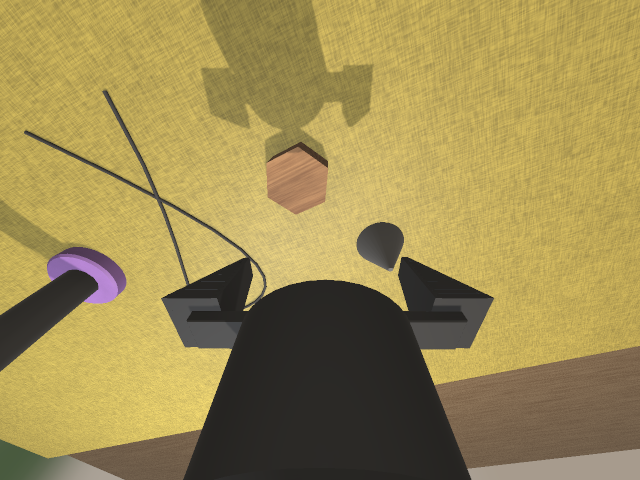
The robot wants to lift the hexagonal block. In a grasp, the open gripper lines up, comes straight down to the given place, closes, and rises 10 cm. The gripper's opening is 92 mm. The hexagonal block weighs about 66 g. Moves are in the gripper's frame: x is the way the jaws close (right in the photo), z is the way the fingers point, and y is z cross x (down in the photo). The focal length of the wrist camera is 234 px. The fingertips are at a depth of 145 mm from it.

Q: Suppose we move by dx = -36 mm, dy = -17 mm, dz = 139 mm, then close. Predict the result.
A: It's held firmly, and lifts cleanly.
